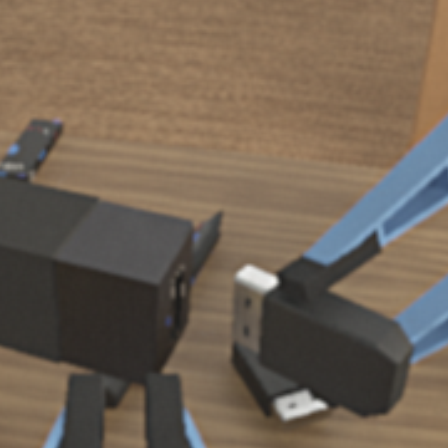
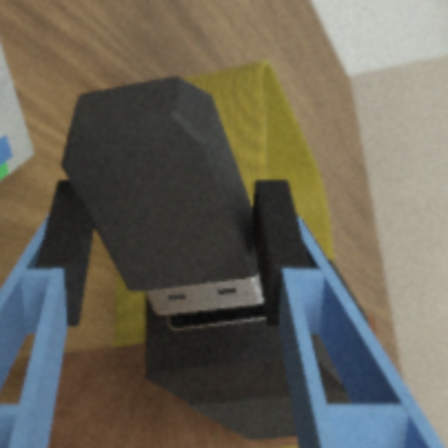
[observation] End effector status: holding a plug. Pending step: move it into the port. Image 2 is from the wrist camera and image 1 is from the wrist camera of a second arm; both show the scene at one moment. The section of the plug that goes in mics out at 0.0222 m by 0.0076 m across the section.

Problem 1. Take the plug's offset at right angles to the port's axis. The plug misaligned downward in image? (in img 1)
No

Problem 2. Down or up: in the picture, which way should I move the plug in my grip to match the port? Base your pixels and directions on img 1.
down

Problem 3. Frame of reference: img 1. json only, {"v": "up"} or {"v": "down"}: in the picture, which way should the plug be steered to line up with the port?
{"v": "down"}

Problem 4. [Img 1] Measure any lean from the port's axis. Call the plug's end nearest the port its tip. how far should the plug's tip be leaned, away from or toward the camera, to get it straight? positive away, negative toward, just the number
-16.8°

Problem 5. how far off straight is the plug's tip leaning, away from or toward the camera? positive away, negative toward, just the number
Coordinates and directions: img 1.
+16.8°

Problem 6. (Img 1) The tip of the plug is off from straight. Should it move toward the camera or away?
toward

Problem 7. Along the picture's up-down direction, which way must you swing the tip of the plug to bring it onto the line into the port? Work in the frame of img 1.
Downward

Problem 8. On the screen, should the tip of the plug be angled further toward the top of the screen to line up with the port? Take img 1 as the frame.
No
